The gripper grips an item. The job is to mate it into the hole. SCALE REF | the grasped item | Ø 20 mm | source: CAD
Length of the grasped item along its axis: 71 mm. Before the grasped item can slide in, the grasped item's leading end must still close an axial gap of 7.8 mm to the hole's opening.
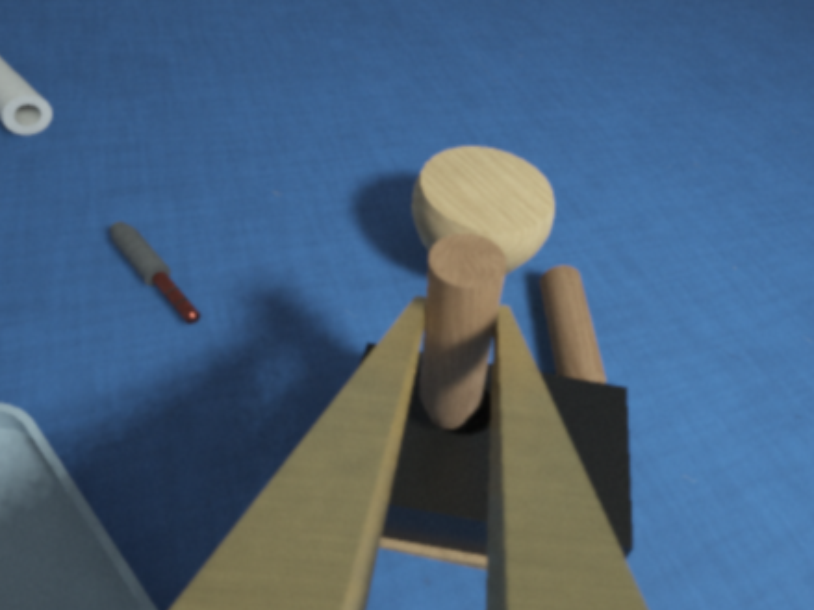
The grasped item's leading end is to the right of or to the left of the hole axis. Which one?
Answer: Left
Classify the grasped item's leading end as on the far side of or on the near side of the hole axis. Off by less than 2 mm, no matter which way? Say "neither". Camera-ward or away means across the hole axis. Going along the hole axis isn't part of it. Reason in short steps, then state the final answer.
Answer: Tip at [448, 411], hole at [463, 402]
Gap along the axis ≈ 7.8 mm
Pushed straight in, it lands at [446, 424]
Its miss has a component of 23.2 px to the near side
Scale that way ≈ 2.5 px/mm
Offset = 23.2 / 2.5 = 9.3 mm
Answer: Near side
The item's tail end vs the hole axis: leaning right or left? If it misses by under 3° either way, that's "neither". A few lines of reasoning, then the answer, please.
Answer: Tip at [448, 411]
50 mm back along its center line: [460, 314]
If it were straight, that would be at [459, 313]
The difference has a component of 1.8 px right
At about 3.58 px/mm, that's 1.8 / 3.58 = 0.5 mm
Its tail end leans asin(0.5 / 50) = 1° that way, so its tip points left
Answer: neither
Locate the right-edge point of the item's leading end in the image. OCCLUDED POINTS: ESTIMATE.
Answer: [466, 414]
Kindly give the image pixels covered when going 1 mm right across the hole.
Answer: 2.8
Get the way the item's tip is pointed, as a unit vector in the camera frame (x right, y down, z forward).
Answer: [-0.12, 0.72, 0.69]
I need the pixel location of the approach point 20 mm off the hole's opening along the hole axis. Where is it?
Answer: [468, 369]
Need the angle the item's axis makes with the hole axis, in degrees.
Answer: 1
